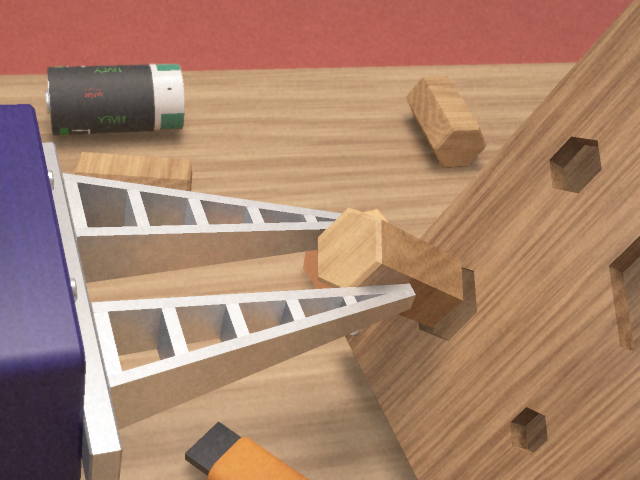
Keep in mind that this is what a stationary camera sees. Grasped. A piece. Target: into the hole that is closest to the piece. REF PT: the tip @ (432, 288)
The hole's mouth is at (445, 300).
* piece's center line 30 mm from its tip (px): (367, 258)
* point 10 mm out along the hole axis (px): (422, 292)
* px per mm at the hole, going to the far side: 2.7
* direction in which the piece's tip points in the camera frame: [0.63, 0.28, 0.72]
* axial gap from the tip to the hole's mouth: 3.8 mm
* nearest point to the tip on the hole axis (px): (437, 297)
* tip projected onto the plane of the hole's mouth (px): (441, 291)
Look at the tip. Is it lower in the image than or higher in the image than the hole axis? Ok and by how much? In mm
higher, 2.0 mm
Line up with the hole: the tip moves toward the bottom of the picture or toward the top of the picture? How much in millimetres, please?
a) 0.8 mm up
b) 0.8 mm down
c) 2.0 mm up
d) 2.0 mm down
d
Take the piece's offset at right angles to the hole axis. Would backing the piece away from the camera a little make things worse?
Yes
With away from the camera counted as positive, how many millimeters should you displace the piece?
-2.6 mm
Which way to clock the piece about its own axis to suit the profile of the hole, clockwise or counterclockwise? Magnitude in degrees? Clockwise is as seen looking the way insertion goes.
counterclockwise, 2°
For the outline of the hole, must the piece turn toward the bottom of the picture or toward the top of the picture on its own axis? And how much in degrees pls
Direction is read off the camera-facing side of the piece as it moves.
up, 2°
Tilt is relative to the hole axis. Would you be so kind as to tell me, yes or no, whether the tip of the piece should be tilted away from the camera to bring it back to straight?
No
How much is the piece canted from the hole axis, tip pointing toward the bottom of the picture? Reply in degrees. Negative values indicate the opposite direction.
+2
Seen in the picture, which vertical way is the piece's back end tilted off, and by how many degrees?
Up, 2°
